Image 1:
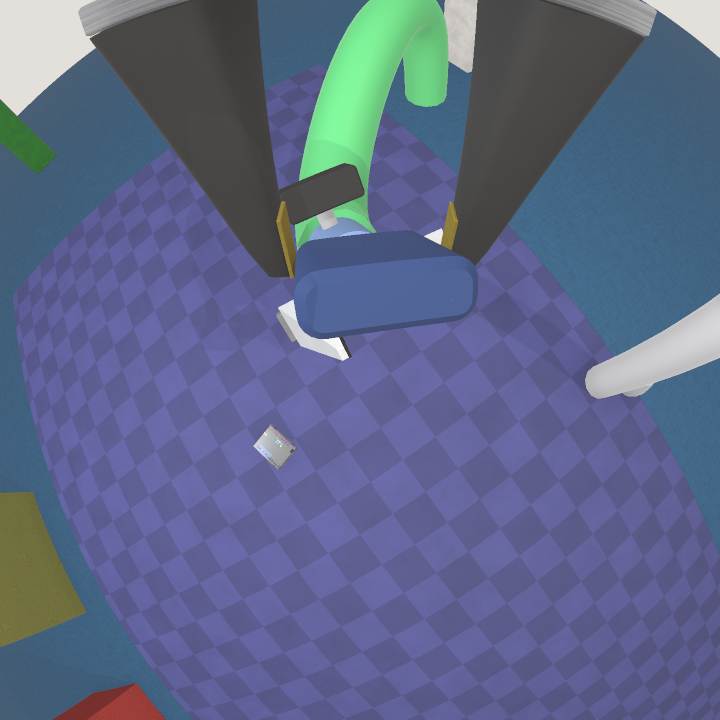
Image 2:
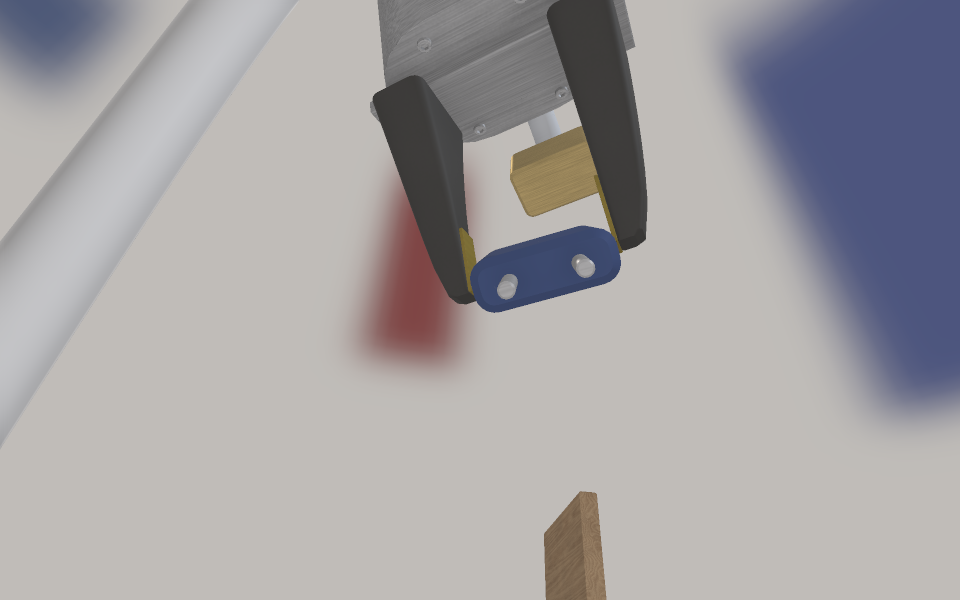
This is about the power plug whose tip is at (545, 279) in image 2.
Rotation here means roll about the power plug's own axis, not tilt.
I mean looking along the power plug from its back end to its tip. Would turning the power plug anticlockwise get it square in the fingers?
No
